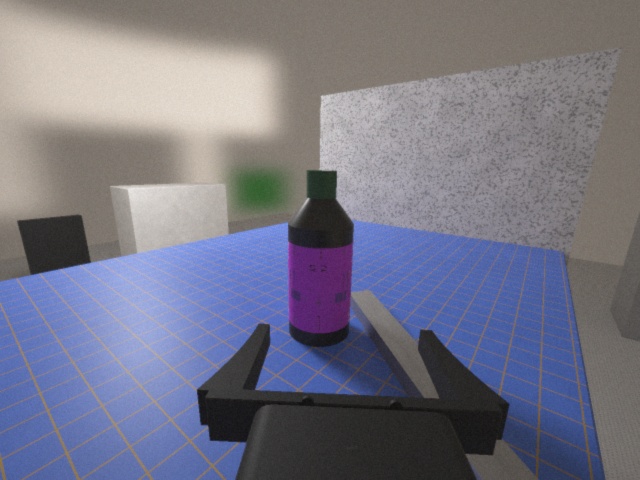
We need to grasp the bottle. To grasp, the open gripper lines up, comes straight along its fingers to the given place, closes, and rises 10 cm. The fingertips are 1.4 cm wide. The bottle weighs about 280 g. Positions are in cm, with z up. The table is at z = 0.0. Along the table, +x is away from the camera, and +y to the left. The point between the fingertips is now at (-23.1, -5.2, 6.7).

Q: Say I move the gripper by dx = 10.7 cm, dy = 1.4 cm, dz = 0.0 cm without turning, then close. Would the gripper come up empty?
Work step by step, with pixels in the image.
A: Open fingertips: (273, 271) and (366, 274)
Their height above the table: 6.6 cm
Way in: clear.
The fingers overlap it by 2.4 cm from their tips.
Width at the pads: 6.0 cm
Once gripped, the pads press on it about 15° from head-on.
Weight: about 280 g
Center of mass: (320, 269)
The pads can hold that.
Answer: No.

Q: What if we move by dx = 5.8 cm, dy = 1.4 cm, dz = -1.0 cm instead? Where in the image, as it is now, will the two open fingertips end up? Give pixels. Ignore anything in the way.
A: (265, 303) and (376, 307)

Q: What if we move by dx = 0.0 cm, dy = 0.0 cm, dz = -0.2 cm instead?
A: (270, 337) and (418, 342)

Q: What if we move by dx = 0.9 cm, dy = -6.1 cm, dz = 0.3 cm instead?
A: (366, 323) and (510, 328)

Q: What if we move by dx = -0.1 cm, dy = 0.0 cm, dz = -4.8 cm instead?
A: (271, 400) and (411, 406)

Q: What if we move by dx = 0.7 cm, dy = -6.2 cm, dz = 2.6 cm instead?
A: (373, 291) and (523, 296)

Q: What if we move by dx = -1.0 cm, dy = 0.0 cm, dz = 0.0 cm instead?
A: (267, 342) and (424, 348)

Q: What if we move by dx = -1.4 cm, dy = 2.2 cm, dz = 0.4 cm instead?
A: (225, 341) and (387, 348)
